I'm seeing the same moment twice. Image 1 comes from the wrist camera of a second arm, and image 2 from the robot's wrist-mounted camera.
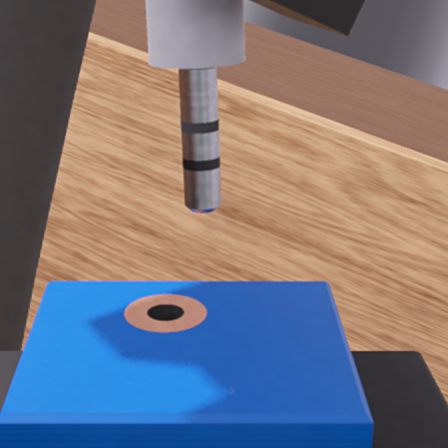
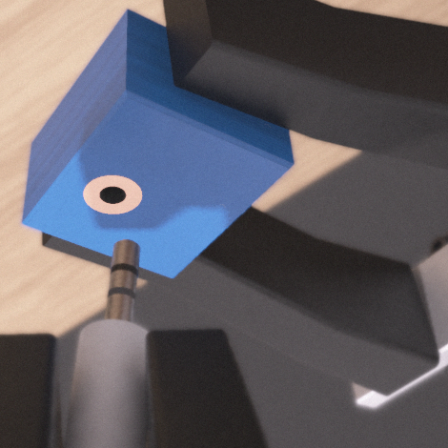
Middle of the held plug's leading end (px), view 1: (203, 209)
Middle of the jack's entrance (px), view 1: (165, 312)
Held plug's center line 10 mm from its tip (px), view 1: (199, 105)
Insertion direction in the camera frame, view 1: [0.00, 0.94, 0.34]
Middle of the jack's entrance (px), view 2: (112, 194)
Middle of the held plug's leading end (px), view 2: (127, 245)
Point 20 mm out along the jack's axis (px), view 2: (108, 317)
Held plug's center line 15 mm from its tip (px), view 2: (115, 347)
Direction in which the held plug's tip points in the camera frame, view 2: [0.09, -0.73, 0.67]
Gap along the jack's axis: 0.0111 m
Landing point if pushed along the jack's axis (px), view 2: (128, 180)
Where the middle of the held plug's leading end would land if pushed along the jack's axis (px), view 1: (203, 314)
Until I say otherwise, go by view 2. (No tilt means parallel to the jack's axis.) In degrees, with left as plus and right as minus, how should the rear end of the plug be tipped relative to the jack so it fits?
-4°
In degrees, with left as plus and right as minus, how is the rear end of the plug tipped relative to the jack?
+4°
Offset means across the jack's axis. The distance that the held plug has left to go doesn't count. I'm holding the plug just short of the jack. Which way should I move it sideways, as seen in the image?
Left.
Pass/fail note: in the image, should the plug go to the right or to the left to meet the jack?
To the left
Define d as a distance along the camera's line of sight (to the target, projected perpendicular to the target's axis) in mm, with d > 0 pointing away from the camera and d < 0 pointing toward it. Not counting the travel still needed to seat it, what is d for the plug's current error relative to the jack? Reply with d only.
-3.1
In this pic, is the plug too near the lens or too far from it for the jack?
Too near
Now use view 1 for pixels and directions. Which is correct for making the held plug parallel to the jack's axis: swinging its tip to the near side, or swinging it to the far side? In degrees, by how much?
4 degrees to the far side
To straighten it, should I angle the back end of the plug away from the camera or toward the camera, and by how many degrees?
Toward the camera, 4 degrees
